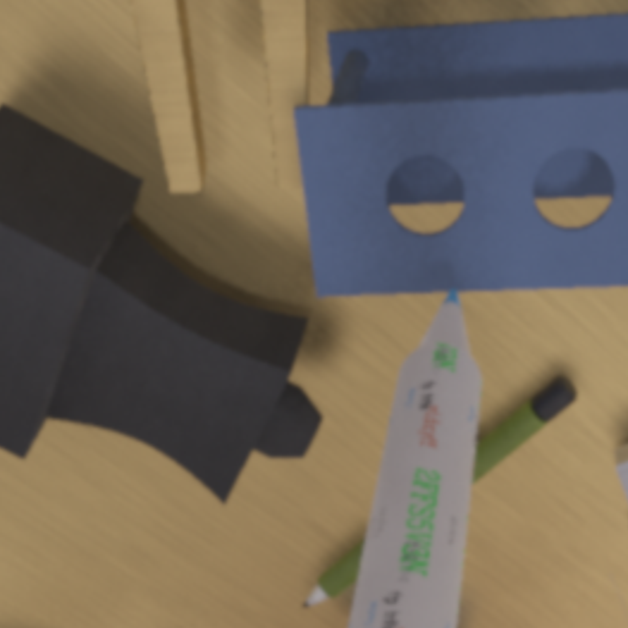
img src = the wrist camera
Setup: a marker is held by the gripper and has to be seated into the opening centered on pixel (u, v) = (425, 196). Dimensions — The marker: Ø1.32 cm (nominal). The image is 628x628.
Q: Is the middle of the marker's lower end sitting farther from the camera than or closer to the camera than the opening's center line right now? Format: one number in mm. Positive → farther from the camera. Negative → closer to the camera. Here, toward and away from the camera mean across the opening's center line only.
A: 5.9

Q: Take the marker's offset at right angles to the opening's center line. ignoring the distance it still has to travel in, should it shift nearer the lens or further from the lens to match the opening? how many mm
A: nearer the lens, 5.9 mm
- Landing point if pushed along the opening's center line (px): [462, 236]
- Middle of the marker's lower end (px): [453, 292]
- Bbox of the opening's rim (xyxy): [385, 155, 464, 236]

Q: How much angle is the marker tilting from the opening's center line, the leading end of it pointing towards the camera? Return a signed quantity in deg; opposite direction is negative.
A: 0
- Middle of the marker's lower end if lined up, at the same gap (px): [413, 250]
